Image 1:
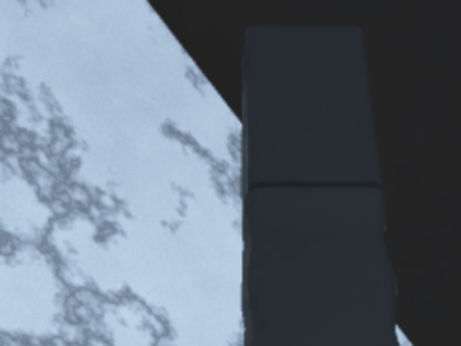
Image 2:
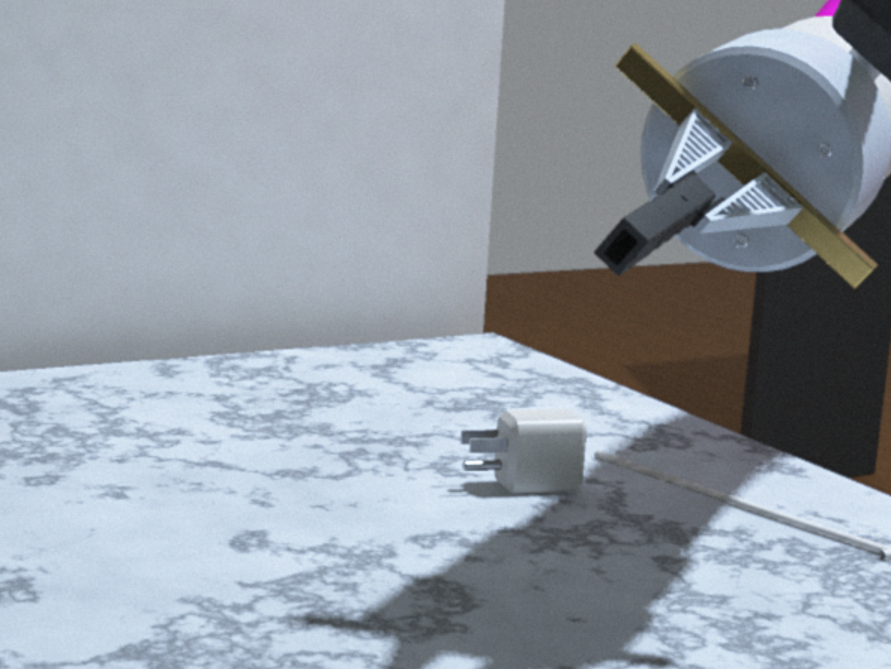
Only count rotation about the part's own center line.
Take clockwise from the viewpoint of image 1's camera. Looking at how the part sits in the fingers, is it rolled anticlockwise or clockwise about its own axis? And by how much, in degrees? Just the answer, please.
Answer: 0°
